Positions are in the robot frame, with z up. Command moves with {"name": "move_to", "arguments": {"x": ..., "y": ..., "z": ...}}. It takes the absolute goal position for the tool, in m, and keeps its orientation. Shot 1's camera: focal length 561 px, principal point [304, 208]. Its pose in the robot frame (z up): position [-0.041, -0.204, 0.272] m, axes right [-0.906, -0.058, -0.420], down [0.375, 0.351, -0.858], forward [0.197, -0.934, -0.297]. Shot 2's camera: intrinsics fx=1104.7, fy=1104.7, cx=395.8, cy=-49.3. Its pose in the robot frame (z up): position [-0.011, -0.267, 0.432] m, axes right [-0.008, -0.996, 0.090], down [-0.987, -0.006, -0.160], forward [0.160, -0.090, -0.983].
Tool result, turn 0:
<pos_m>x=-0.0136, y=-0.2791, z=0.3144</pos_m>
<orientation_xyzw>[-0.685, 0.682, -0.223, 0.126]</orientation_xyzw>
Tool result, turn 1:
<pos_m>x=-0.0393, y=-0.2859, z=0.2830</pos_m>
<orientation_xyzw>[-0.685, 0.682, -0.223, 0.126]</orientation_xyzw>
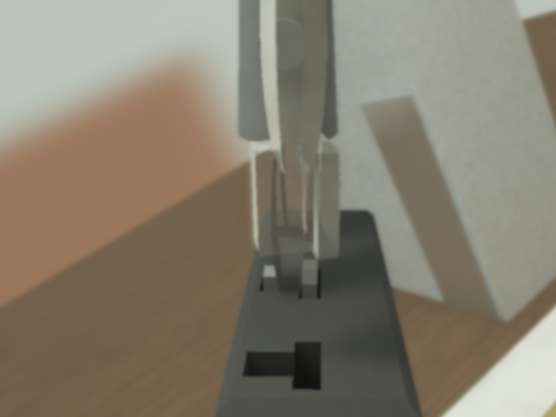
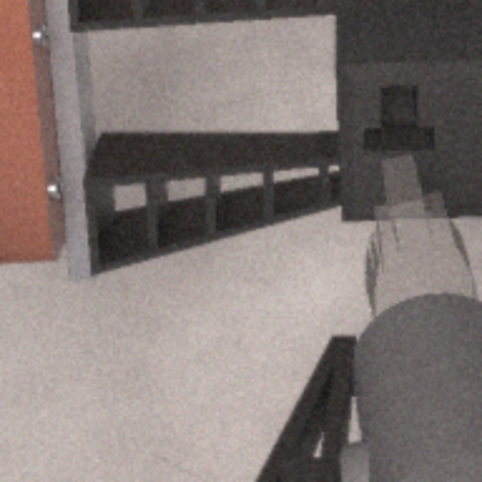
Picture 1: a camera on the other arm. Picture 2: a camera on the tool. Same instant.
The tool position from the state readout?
x=-0.0393, y=-0.2859, z=0.2830
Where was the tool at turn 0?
x=-0.0136, y=-0.2791, z=0.3144
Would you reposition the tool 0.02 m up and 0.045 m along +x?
{"name": "move_to", "arguments": {"x": 0.0057, "y": -0.2859, "z": 0.3030}}
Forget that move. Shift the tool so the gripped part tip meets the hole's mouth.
{"name": "move_to", "arguments": {"x": -0.0277, "y": -0.2869, "z": 0.2629}}
